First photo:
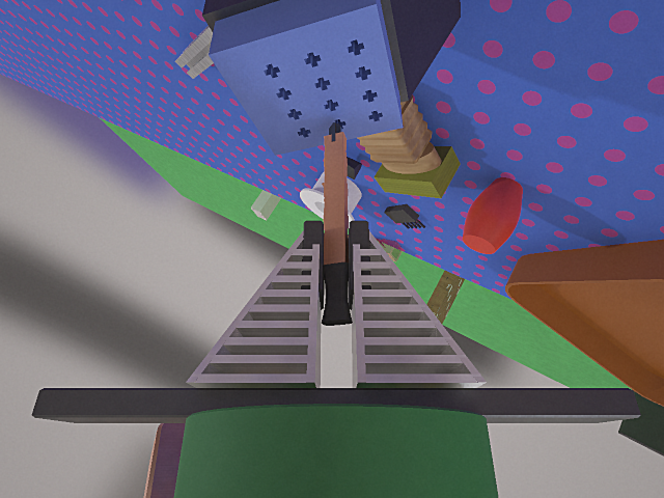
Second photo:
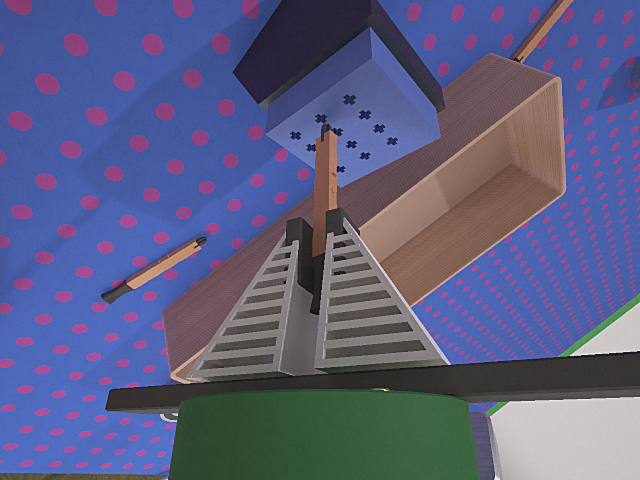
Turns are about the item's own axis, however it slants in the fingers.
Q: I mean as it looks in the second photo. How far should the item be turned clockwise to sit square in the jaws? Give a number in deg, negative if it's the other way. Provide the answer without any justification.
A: 18
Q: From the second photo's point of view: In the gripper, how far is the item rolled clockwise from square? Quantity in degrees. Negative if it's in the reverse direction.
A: -18
